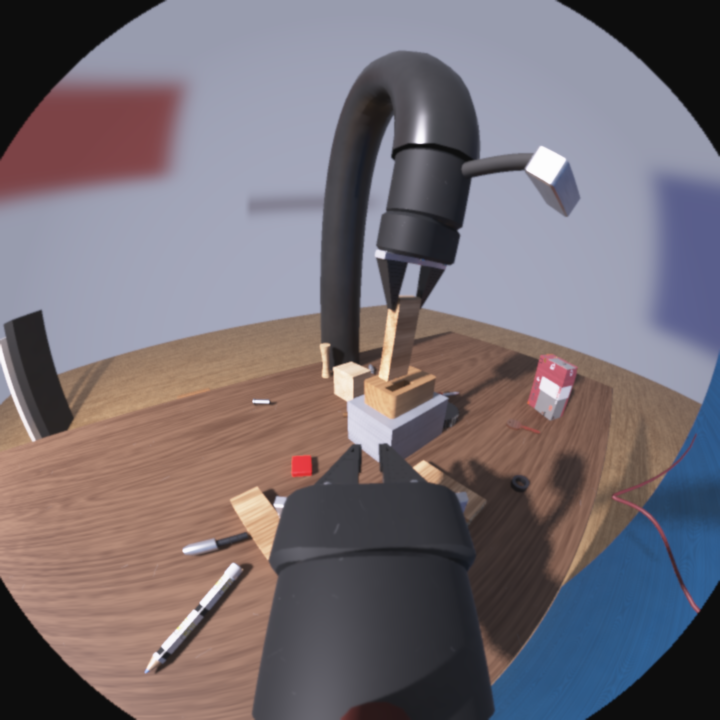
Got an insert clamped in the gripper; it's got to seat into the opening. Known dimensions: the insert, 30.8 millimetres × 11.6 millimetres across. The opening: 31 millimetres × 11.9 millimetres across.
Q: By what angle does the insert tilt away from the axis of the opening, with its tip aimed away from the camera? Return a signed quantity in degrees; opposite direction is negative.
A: +2
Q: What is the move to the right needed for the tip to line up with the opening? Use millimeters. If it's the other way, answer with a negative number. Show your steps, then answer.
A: Tip at (393, 376), opening at (398, 384)
Gap along the axis ≈ 10.1 mm
Pushed straight in, it lands at (392, 385)
Its miss has a component of 5.9 px to the left
Scale that way ≈ 0.95 px/mm
Offset = 5.9 / 0.95 = 6.2 mm
Answer: +6.2
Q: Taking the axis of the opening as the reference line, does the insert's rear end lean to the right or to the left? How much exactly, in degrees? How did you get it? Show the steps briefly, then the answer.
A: Tip at (393, 376)
50 mm back along its center line: (401, 330)
If it were straight, that would be at (395, 329)
The difference has a component of 5.5 px to the right
At about 1.05 px/mm, that's 5.5 / 1.05 = 5.2 mm
Its rear end leans asin(5.2 / 50) = 6° that way, so its tip points to the left
Answer: right, 6°
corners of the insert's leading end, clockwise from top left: (380, 377), (399, 371), (405, 375), (386, 381)
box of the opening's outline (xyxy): [384, 379, 412, 391]
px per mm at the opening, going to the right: 1.0
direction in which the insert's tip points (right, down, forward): [-0.10, 0.89, 0.43]
